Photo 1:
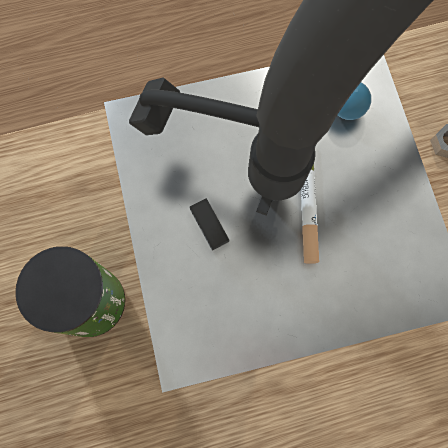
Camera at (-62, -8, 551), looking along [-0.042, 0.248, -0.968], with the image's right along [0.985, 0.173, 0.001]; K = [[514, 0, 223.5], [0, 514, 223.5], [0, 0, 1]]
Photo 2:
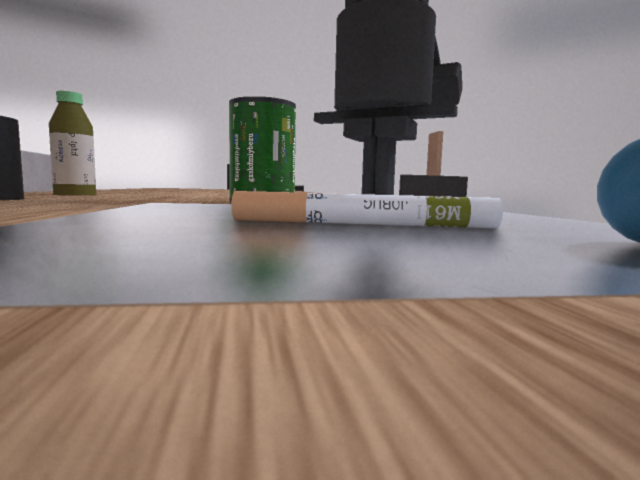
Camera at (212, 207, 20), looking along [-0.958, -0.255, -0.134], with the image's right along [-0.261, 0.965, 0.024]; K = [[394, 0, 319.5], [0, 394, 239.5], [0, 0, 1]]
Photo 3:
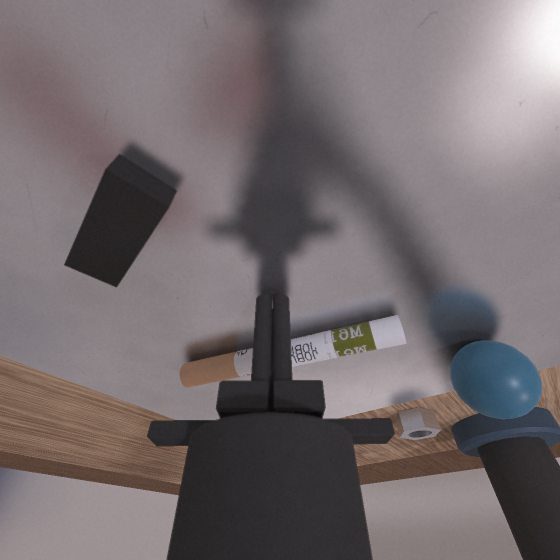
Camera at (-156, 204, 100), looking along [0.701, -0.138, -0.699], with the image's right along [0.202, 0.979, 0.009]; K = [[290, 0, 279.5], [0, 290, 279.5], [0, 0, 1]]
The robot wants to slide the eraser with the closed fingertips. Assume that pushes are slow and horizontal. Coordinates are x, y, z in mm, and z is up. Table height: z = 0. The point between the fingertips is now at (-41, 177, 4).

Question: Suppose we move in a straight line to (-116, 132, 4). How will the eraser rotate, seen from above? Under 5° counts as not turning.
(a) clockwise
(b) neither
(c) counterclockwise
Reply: c

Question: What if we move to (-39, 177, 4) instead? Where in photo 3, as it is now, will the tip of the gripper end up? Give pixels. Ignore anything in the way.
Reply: (273, 309)
